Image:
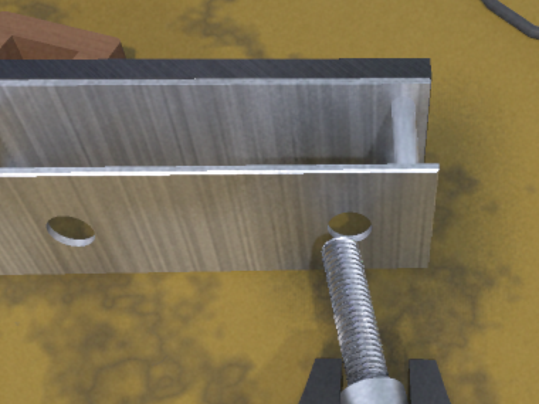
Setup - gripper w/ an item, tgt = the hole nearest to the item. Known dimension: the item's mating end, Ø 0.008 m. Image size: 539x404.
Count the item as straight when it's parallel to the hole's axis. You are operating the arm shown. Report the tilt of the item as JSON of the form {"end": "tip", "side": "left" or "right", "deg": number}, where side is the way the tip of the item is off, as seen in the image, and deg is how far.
{"end": "tip", "side": "left", "deg": 9}

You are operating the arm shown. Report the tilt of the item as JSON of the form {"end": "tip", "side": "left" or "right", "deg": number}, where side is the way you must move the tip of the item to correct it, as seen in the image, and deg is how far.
{"end": "tip", "side": "right", "deg": 9}

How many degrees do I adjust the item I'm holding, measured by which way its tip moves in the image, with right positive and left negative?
9°

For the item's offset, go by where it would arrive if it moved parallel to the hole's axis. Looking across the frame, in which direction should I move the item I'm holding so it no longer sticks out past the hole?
To the right.
